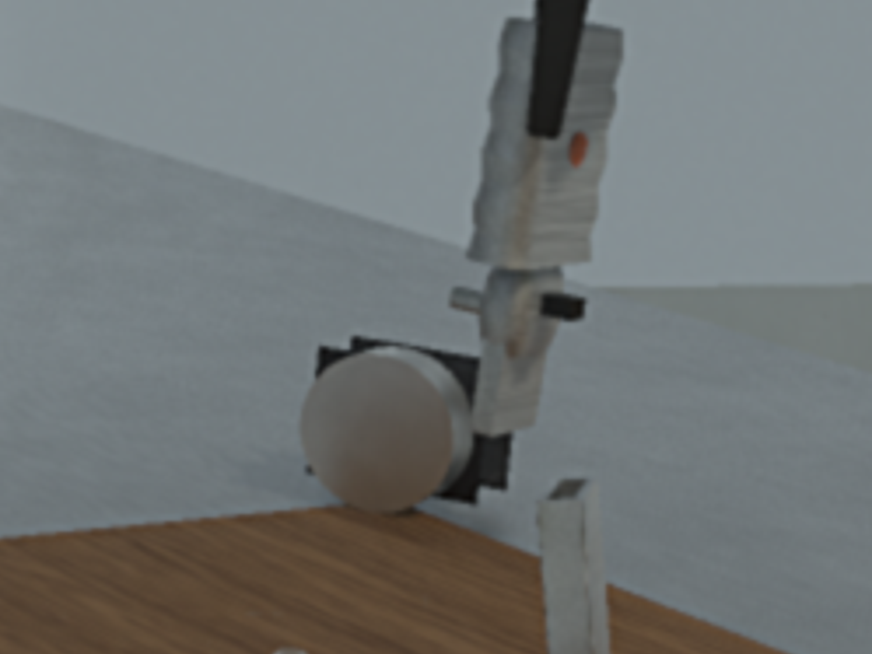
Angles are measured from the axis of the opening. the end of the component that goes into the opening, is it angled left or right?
left
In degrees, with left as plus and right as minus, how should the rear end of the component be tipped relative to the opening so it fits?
+13°
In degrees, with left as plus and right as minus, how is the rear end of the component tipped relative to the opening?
-13°
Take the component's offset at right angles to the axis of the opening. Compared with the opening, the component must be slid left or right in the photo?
Right
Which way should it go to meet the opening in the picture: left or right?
Right
